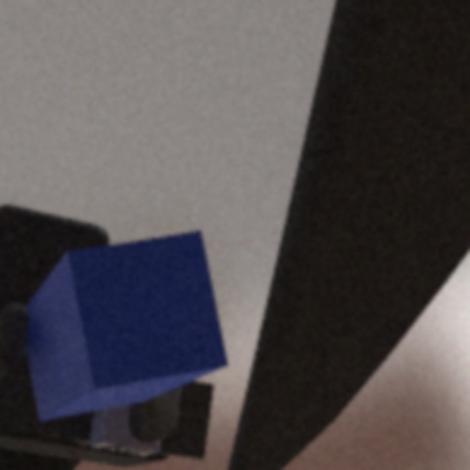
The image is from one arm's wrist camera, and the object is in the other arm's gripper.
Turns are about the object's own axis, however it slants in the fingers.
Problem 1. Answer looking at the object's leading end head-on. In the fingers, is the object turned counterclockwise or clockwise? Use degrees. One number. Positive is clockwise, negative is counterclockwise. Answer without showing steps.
-20

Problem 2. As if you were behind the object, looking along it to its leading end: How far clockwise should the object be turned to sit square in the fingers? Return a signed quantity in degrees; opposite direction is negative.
-20

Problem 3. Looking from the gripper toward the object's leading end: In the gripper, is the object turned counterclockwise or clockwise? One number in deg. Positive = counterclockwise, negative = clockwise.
-20

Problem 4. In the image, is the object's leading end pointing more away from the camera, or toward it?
Toward

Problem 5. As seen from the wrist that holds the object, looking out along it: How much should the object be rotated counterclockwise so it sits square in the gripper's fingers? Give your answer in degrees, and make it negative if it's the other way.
20
